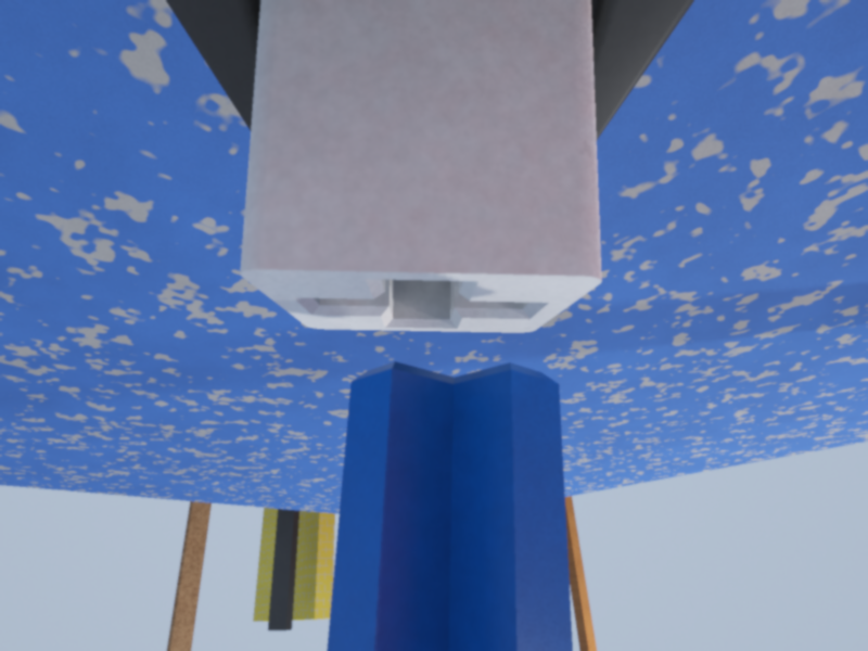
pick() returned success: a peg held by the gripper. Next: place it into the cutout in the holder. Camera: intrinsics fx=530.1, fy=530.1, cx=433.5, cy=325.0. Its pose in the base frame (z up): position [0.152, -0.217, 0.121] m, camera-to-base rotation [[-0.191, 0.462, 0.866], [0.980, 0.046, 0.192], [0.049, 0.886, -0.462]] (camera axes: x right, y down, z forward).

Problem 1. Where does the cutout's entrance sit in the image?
(421, 309)
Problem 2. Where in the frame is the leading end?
(455, 384)
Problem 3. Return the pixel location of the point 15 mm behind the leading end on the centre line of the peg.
(453, 526)
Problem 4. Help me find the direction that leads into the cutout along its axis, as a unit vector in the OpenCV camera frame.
[0.01, -0.99, 0.16]
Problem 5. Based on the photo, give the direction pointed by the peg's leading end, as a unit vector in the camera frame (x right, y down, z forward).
[0.03, -0.93, 0.35]
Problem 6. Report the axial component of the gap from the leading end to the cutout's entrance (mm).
7.8
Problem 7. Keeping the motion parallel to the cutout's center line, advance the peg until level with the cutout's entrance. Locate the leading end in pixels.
(456, 317)
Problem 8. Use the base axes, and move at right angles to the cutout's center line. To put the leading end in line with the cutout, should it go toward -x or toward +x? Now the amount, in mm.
3.4 mm -x
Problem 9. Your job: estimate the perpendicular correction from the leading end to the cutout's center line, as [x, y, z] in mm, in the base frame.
[-3.4, -4.7, 1.1]
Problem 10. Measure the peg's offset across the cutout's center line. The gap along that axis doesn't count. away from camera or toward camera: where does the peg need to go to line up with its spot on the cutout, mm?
toward camera, 4.5 mm
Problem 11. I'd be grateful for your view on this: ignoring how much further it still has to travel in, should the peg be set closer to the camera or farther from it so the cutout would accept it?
closer
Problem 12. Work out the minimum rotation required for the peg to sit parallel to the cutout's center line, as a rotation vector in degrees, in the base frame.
[-3, 11, 1]
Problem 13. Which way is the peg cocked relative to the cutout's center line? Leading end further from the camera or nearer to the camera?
Further
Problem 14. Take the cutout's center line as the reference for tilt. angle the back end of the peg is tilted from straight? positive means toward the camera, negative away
+11°
